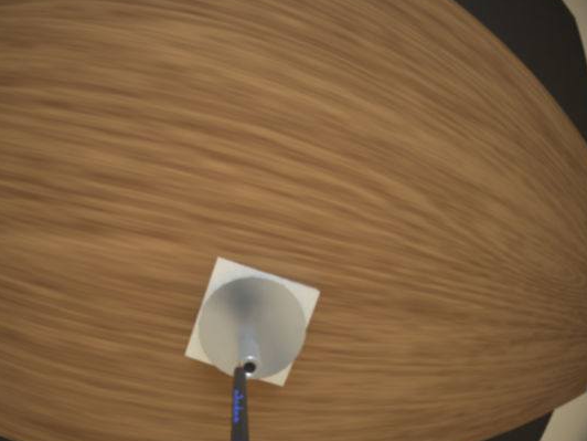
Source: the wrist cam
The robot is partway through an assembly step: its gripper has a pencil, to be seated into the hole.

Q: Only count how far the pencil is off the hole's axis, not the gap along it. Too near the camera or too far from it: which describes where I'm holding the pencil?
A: Too near the camera.
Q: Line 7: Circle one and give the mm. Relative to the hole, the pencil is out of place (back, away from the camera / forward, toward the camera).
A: Forward, toward the camera, 6 mm
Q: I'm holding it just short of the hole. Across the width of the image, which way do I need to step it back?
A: To the right.
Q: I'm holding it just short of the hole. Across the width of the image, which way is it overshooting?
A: To the left.
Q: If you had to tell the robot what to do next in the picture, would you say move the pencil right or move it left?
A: I'd say move it right.
